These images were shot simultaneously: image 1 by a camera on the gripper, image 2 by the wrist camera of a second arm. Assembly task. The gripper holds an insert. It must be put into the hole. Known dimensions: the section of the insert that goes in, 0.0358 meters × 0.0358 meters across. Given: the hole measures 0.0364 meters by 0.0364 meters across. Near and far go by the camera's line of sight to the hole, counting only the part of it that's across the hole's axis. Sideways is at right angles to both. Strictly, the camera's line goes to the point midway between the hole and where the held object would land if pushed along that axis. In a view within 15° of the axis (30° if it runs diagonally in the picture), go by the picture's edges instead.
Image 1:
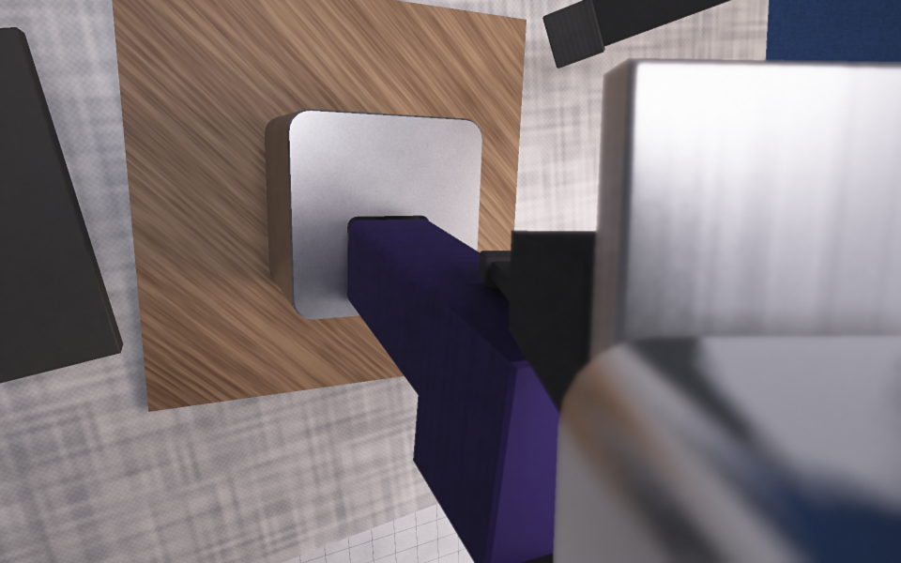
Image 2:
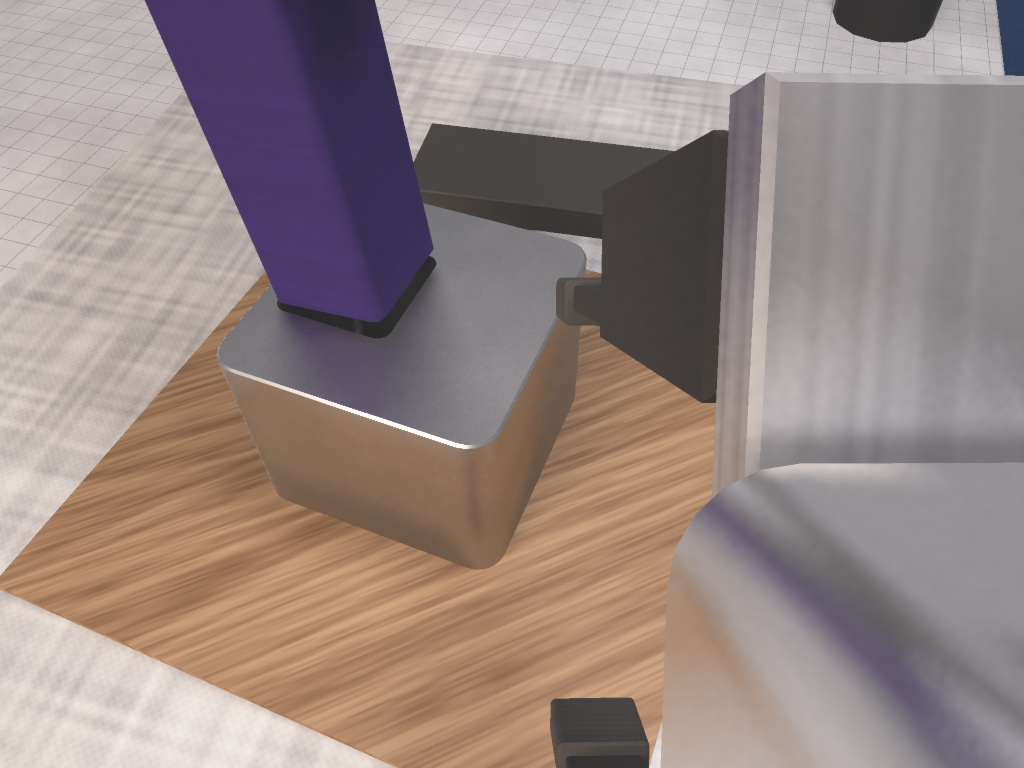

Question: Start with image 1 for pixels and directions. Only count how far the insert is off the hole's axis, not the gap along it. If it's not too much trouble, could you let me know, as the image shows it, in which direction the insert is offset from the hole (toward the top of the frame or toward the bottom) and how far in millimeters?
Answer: Toward the bottom of the frame, 0.8 mm

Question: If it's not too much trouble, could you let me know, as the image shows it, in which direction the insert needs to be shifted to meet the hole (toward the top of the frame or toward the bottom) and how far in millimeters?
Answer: Toward the top of the frame, 0.8 mm

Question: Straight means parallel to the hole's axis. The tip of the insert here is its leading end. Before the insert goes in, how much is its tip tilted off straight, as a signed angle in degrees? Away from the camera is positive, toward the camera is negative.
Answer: -3°

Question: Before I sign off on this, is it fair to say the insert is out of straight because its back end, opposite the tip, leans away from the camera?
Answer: Yes

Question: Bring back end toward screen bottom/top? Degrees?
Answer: Toward screen top, 6°
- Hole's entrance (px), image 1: [389, 258]
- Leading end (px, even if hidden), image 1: [389, 260]
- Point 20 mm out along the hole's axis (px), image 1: [405, 267]
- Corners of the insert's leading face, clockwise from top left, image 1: [351, 222], [428, 221], [422, 294], [349, 300]
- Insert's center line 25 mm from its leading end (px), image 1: [409, 279]
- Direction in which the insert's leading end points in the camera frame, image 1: [-0.41, -0.33, 0.85]
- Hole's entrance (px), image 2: [358, 282]
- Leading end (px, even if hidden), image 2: [357, 274]
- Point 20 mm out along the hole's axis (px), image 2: [347, 229]
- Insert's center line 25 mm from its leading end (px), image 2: [333, 203]
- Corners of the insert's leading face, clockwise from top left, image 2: [338, 231], [433, 248], [380, 323], [279, 302]
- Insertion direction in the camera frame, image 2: [0.01, 0.63, 0.77]
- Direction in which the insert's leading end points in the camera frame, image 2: [0.12, 0.66, 0.74]
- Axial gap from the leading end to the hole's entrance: 2.1 mm
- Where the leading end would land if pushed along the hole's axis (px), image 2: [358, 280]
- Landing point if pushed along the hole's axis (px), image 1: [387, 259]
